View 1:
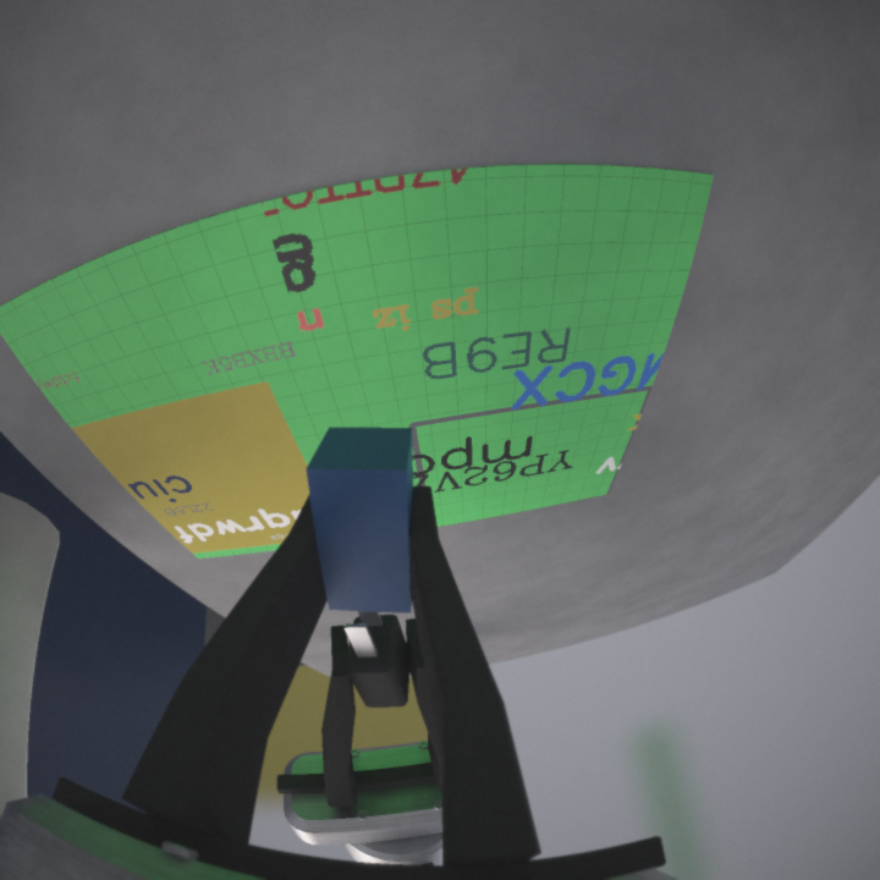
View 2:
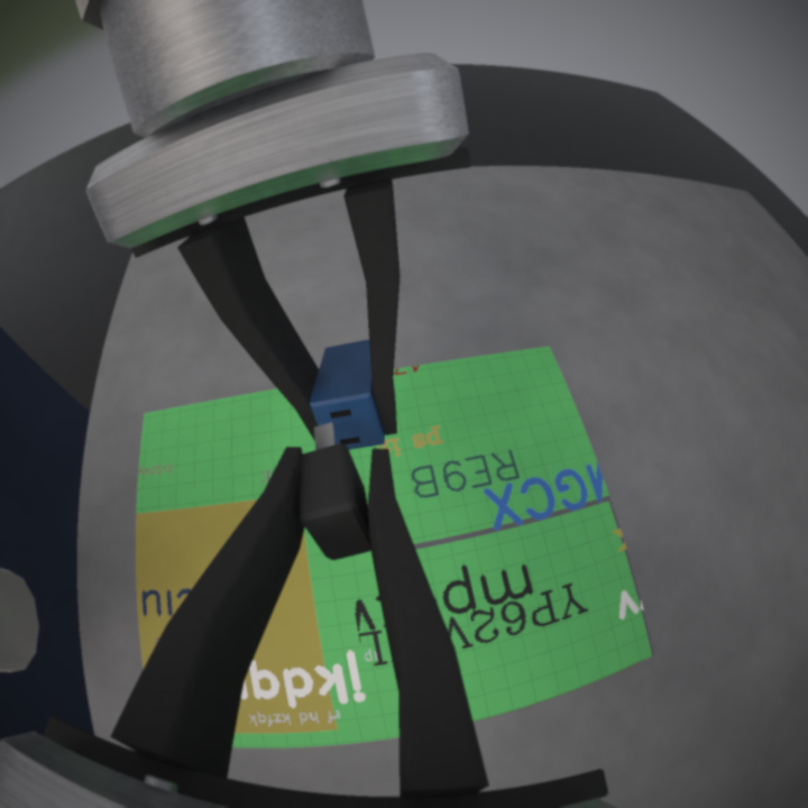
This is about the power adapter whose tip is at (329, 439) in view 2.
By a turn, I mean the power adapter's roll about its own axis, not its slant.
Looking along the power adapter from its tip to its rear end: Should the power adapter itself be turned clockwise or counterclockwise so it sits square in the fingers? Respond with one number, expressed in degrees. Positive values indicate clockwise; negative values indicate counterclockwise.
-13

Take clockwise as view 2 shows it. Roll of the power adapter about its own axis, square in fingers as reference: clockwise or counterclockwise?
counterclockwise

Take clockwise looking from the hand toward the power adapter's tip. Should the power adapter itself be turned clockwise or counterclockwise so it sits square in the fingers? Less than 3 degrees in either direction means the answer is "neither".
clockwise
